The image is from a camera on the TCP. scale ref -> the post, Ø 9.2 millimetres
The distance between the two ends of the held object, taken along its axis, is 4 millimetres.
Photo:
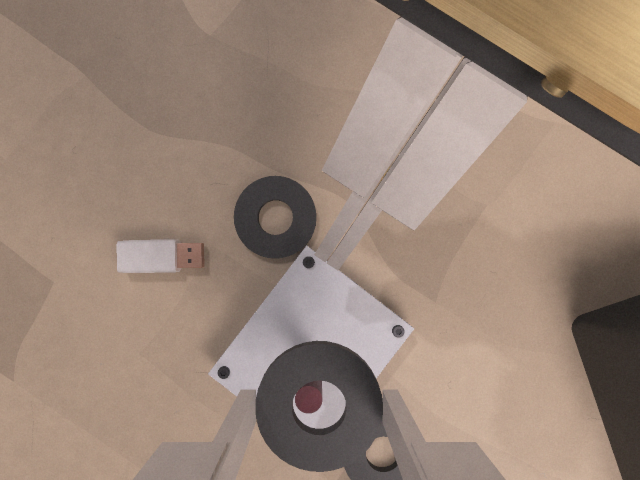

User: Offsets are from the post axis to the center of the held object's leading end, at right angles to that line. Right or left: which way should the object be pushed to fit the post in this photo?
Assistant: It should be pushed to the left.
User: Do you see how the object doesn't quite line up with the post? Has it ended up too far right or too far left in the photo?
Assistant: It's ended up too far right.
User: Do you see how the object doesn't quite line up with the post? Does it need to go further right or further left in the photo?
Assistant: It needs to go further left.
